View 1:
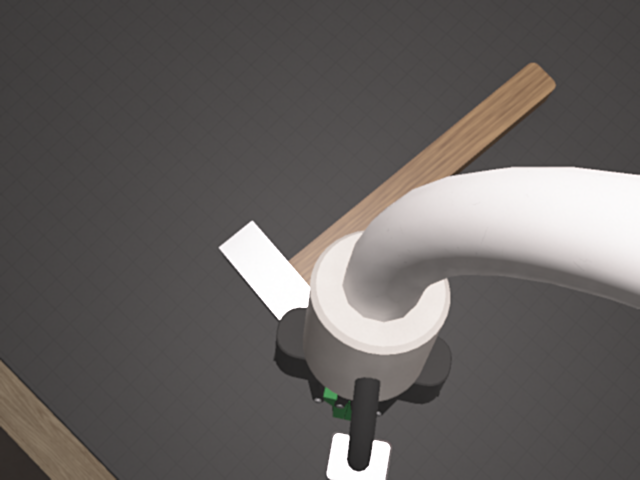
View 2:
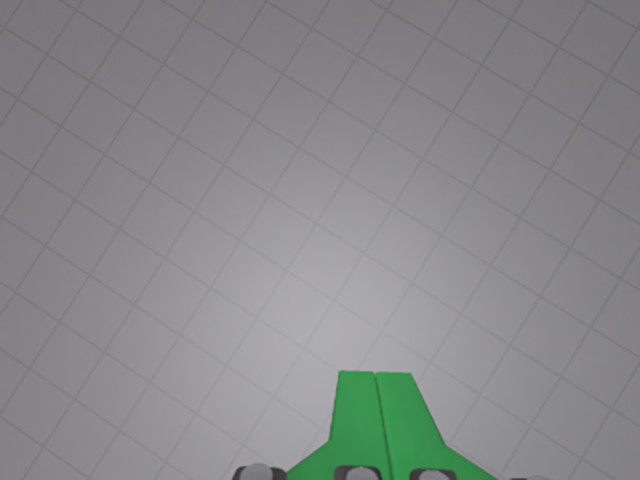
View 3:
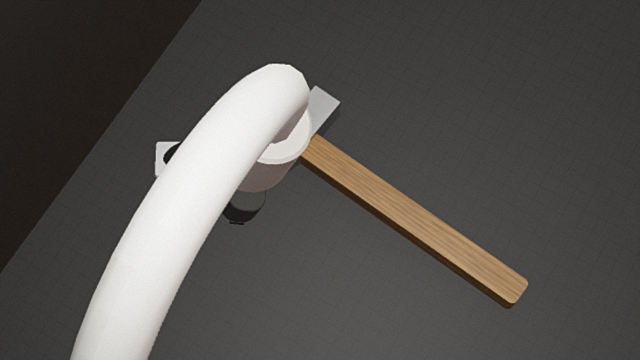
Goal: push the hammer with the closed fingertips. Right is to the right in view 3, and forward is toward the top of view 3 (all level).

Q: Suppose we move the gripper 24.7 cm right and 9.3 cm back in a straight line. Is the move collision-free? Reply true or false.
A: false
